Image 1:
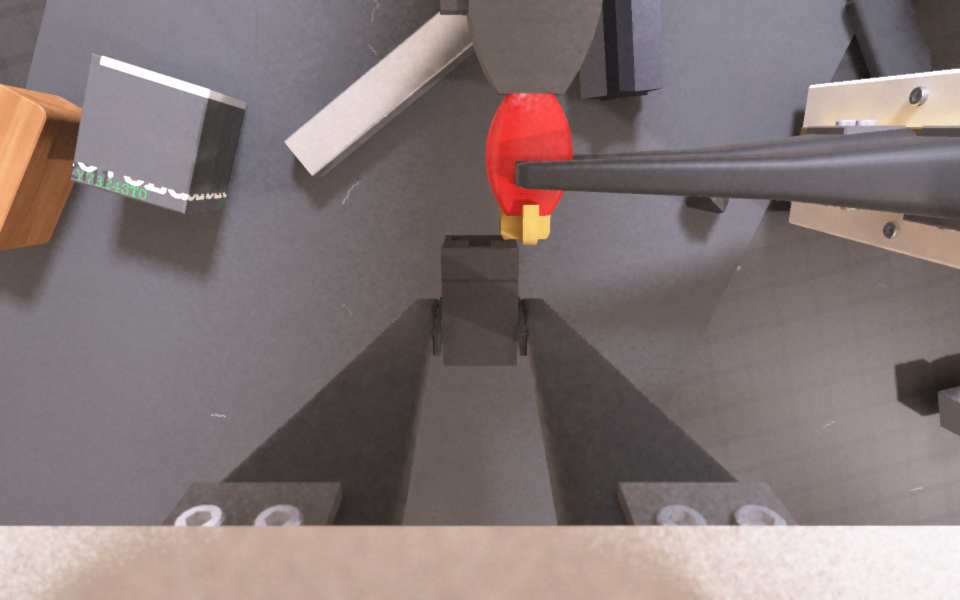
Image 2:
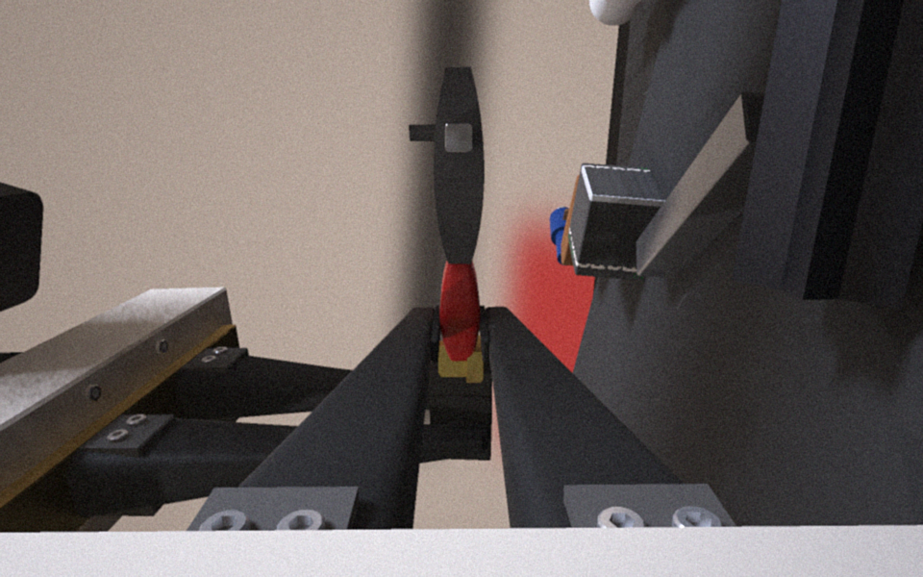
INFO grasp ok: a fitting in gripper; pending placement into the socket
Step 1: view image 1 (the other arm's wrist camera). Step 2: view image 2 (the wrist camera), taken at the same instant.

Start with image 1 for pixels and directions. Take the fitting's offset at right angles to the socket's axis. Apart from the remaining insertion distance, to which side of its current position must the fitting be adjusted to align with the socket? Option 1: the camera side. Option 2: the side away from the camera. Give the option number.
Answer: 1
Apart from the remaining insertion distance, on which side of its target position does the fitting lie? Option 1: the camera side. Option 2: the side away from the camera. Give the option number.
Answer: 2
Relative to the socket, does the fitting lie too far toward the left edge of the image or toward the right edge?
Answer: It lies too far toward the right edge.
